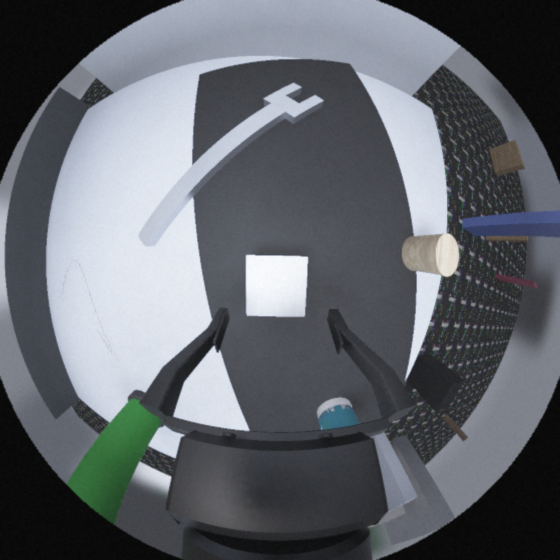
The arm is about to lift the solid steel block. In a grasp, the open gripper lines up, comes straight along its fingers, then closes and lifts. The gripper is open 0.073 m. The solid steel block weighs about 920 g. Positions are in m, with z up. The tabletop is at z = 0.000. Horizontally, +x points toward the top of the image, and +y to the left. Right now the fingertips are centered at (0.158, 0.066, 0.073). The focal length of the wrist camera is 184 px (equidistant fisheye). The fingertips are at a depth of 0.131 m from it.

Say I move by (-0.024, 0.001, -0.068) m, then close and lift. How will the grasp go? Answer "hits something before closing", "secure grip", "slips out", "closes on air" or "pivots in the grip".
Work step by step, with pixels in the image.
Open fingertips: (245, 314) and (310, 315)
Their height above the table: 0.005 m
Way in: clear.
Between the pads: nothing. They close 0.008 m to the side of it.
Answer: closes on air
